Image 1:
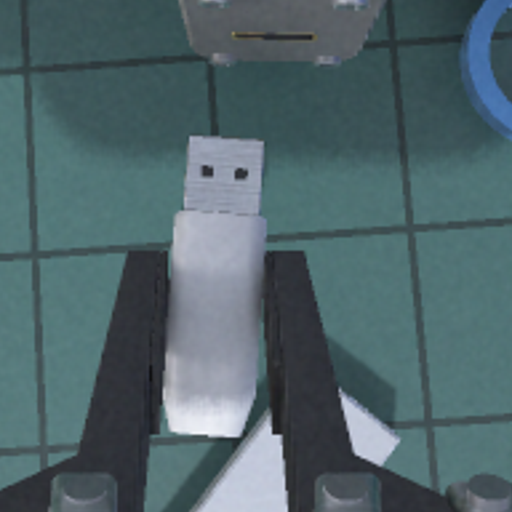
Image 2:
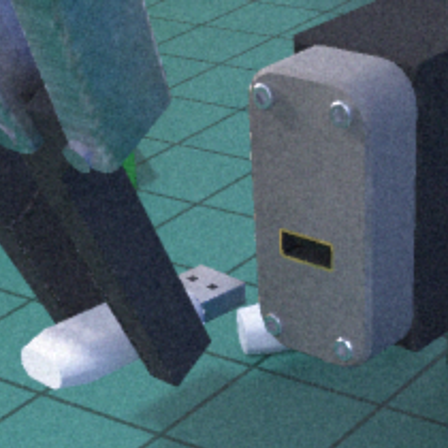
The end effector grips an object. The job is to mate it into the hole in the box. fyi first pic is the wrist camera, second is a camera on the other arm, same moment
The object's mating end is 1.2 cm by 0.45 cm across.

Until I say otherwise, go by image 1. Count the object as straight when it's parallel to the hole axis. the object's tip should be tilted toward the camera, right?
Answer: yes
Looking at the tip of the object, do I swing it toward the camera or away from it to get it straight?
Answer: Toward
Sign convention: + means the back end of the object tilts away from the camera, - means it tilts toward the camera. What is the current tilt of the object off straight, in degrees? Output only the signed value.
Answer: -2
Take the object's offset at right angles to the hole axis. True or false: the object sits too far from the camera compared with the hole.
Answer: True
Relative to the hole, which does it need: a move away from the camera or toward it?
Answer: toward
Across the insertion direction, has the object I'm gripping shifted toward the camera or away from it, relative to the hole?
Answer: It has shifted away from the camera.
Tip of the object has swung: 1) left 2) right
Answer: 2
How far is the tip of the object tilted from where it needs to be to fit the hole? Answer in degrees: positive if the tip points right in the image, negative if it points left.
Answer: +3°
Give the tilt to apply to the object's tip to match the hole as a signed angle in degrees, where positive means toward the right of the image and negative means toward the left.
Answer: -3°
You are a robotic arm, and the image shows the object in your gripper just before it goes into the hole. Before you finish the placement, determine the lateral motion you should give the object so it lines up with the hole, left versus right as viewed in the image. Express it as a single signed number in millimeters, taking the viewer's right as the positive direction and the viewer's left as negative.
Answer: +7 mm
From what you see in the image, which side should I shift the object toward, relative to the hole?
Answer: The right
